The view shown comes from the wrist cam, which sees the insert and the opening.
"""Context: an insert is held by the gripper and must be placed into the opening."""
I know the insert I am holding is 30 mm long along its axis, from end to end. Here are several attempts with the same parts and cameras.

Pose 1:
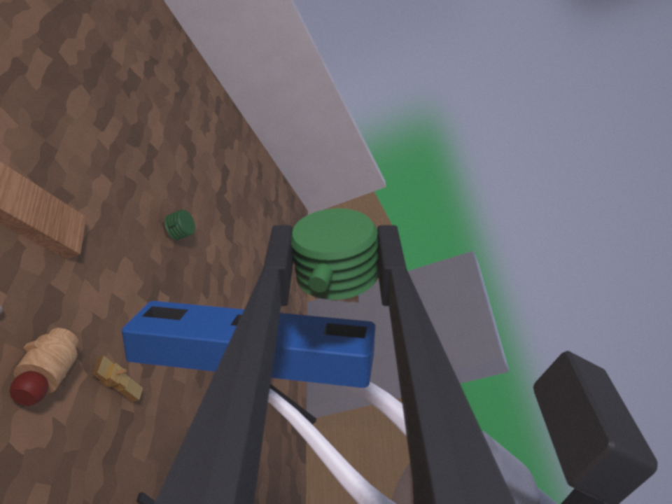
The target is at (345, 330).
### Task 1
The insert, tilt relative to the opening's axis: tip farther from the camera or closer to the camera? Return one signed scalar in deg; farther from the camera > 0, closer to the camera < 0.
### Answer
13
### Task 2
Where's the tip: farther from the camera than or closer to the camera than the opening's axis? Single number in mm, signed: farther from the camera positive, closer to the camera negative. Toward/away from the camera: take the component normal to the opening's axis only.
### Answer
-16.7

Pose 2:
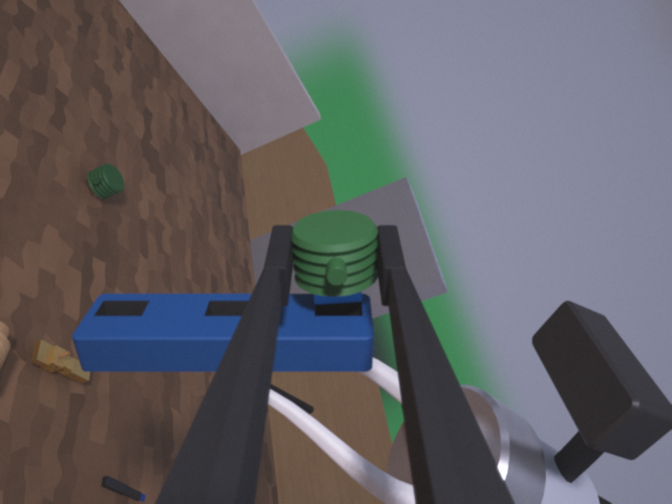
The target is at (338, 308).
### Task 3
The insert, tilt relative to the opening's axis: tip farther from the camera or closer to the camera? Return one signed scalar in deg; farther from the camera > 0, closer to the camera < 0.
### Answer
-2
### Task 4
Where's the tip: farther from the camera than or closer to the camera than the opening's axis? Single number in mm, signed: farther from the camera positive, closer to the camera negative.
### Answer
2.7
